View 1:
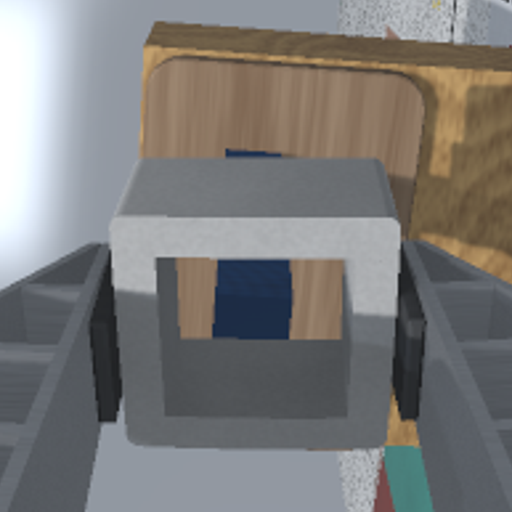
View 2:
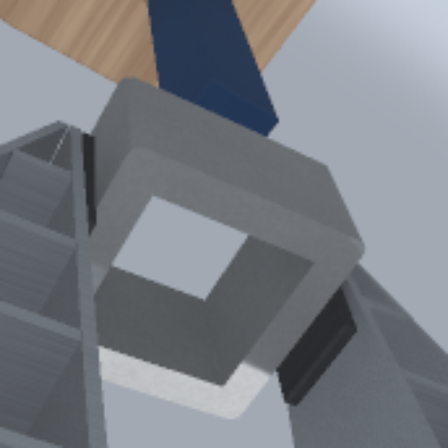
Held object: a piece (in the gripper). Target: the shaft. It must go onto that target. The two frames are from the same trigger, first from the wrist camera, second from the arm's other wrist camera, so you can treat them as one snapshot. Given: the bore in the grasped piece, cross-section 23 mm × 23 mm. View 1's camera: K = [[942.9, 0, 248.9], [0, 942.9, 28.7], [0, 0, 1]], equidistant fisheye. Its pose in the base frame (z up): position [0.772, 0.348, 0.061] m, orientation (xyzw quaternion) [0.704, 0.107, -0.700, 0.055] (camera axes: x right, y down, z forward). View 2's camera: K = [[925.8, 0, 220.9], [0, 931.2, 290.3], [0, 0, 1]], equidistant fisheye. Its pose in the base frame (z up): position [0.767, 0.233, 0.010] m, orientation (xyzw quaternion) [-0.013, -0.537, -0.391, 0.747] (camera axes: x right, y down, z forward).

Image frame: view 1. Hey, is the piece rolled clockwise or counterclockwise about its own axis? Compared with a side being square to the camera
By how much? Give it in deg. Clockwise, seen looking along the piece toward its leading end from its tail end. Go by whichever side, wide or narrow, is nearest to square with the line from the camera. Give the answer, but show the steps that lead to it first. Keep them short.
Across its leading end, its midline runs from (140, 267) to (380, 268)
Square to the camera, that would run from (140, 261) to (379, 274)
So it's rolled about 3° counterclockwise
=> 3 degrees counterclockwise
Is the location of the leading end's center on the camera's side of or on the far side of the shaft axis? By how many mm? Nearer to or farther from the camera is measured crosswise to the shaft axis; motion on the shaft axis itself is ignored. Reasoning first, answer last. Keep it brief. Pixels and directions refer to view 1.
View 1: leading end at (259, 269), shaft at (251, 329)
View 2: leading end at (174, 215), shaft at (223, 133)
Let g be the gap along the axis, d the offset away from view 1's camera, and s the offset to the right in view 1
s ≈ 1.3 mm
In view 1 it looks -8.4 mm out along the axis: 0.52 g + 0.85 d - 0.01 s = -8.4
In view 2 it looks 9.5 mm out along the axis: 0.47 g - 0.64 d - 0.61 s = 9.5
Solving: g = 4.6 mm, d = -12.7 mm
=> 12.7 mm to the camera's side
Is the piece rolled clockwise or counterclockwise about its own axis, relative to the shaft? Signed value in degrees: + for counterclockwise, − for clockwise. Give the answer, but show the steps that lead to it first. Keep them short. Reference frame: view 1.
Across its leading end, its midline runs from (140, 267) to (380, 268)
Matched to the shaft, that would run from (140, 258) to (379, 277)
So it's rolled about 5° counterclockwise
=> 5
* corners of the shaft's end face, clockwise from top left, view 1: (214, 293), (293, 298), (286, 363), (210, 358)
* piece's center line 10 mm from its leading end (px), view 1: (257, 304)
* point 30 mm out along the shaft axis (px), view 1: (250, 455)
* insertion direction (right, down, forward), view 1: [0.00, -0.23, 0.97]
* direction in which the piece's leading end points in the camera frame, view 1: [0.04, -0.23, 0.97]
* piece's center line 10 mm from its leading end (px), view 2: (182, 256)
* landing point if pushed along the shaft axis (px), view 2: (172, 198)
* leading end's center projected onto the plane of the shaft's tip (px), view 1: (259, 254)
